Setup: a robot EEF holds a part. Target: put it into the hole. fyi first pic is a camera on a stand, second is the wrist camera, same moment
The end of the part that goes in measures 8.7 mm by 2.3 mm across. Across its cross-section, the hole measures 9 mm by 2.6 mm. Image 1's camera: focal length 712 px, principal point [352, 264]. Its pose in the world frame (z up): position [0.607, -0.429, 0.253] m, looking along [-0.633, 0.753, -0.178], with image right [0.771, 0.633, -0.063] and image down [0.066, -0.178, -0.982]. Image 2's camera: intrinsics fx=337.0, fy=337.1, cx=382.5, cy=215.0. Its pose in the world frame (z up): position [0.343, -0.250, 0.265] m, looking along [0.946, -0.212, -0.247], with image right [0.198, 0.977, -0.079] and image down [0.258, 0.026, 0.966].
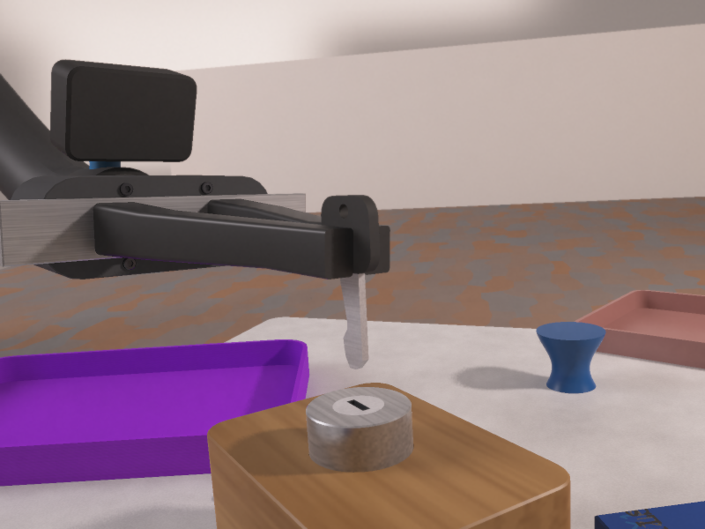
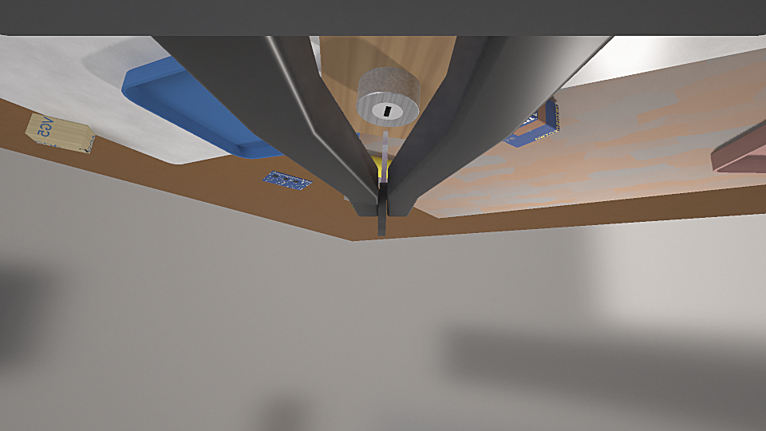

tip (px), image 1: [356, 367]
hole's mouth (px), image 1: [358, 405]
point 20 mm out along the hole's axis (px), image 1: [353, 337]
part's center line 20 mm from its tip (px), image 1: [352, 297]
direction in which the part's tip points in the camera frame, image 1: [0.05, 0.99, 0.13]
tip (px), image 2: [385, 132]
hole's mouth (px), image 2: [387, 111]
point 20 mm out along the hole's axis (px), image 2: [384, 150]
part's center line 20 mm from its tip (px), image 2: [384, 172]
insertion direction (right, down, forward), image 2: [0.08, -0.97, 0.25]
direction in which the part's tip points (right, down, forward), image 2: [0.04, -0.96, 0.27]
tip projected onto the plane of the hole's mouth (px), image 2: [387, 111]
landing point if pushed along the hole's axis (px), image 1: [358, 405]

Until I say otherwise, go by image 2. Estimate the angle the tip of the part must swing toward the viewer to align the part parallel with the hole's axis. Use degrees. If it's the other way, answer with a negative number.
2

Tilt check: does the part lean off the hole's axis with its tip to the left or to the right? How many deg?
2° left

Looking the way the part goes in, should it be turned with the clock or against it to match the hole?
With it

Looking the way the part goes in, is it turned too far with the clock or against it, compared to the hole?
Against it
